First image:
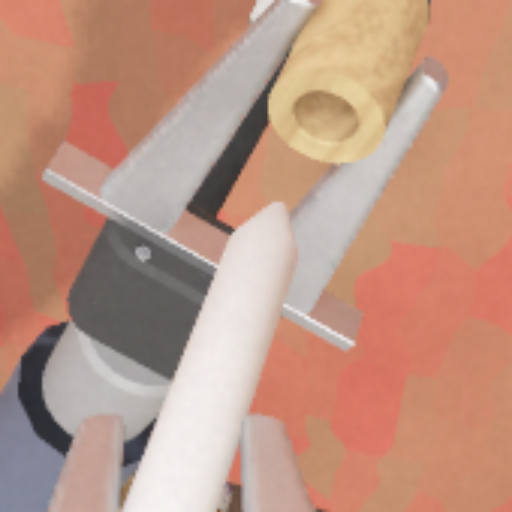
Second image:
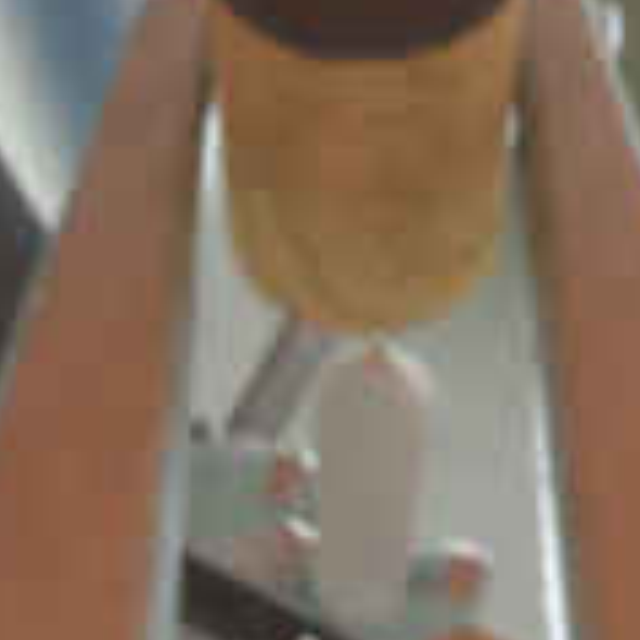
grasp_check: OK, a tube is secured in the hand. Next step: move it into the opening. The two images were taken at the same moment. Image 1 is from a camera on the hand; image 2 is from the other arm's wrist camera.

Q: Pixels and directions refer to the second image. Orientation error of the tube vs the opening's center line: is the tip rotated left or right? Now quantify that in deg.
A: right, 1 deg
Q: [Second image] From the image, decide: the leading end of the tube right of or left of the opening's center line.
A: right
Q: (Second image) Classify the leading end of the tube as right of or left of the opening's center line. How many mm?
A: right, 2 mm
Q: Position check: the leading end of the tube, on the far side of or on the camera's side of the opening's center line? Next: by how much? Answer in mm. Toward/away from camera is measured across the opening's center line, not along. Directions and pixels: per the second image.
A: far side, 1 mm
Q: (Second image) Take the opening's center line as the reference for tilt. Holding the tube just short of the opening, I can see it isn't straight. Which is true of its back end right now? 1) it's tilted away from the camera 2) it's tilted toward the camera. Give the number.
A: 1
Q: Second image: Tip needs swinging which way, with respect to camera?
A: Away from the camera.
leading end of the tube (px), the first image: x=278, y=207
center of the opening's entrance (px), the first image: x=325, y=119
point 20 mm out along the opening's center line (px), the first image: x=295, y=187
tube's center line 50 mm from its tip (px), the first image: x=207, y=404
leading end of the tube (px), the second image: x=377, y=362
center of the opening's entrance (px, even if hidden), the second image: x=363, y=215
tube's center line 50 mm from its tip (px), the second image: x=367, y=510
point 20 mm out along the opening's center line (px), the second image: x=363, y=331
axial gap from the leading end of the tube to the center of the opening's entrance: 27 mm
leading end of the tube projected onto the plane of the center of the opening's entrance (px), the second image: x=379, y=208
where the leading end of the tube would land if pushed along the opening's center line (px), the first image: x=320, y=113
